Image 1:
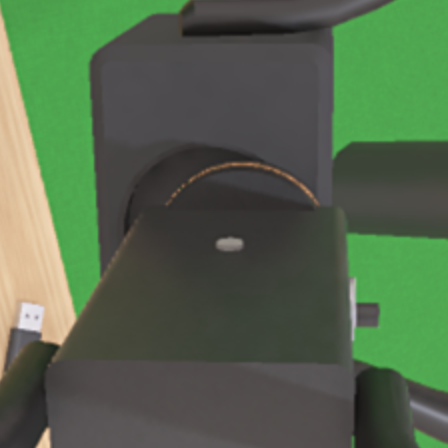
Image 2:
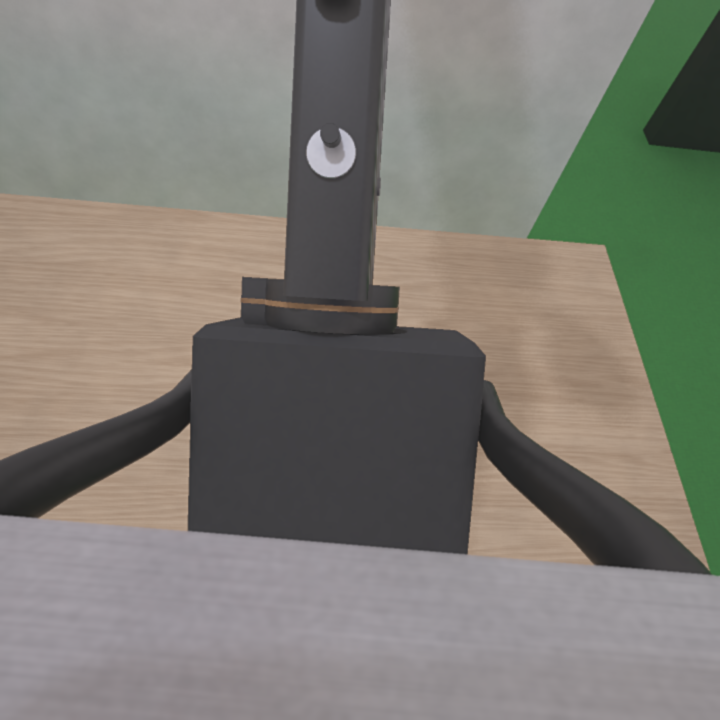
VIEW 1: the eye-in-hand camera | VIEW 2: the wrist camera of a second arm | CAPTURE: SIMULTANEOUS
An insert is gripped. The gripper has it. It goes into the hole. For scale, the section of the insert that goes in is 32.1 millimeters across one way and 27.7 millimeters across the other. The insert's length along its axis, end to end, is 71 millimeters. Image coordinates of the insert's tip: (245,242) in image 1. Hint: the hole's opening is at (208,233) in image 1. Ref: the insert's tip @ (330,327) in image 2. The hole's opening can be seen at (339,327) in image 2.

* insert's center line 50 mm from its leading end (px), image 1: (217,356)
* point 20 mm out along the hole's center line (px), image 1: (195,270)
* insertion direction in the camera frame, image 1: [0.08, -0.36, 0.93]
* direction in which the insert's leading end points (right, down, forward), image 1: [0.08, -0.36, 0.93]
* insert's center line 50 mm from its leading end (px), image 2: (344,76)
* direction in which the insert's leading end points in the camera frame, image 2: [-0.06, 0.99, 0.13]
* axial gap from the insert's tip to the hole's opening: 0.2 mm
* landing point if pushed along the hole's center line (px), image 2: (330,328)
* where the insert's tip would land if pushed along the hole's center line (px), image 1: (245,241)

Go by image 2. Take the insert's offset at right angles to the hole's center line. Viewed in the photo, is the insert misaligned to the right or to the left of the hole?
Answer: Left

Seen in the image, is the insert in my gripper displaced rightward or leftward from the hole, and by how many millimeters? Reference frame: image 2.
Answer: Leftward, 1.9 mm

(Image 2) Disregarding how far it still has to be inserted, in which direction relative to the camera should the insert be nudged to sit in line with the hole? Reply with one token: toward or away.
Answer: away

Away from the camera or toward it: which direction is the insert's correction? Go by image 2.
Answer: Away from the camera.

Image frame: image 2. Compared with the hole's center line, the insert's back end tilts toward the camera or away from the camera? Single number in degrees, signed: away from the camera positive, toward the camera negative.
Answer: 0
